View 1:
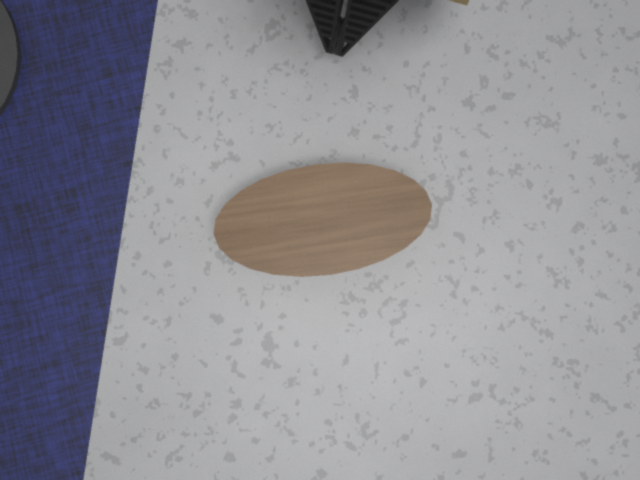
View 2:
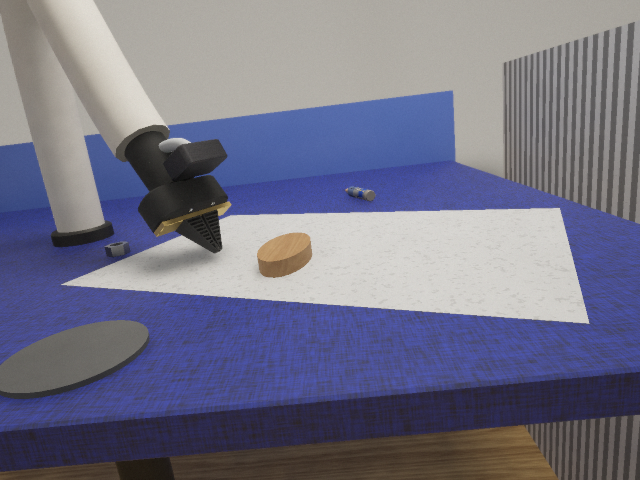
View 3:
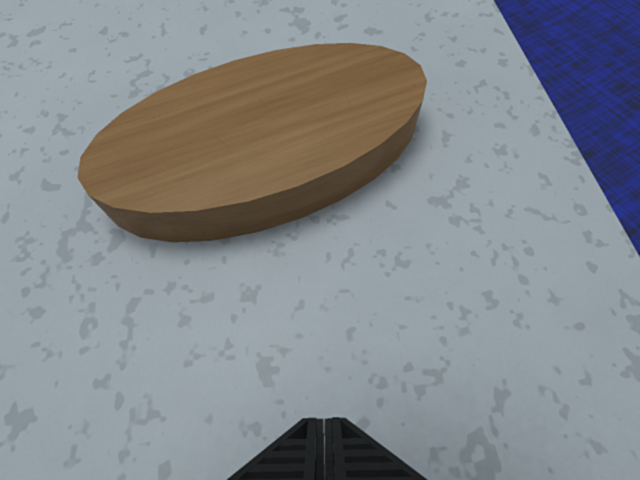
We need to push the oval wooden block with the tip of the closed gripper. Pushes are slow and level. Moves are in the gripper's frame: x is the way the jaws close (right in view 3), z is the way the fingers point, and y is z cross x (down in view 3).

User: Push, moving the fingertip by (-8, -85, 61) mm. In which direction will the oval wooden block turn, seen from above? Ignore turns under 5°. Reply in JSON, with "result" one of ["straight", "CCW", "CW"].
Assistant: {"result": "CCW"}
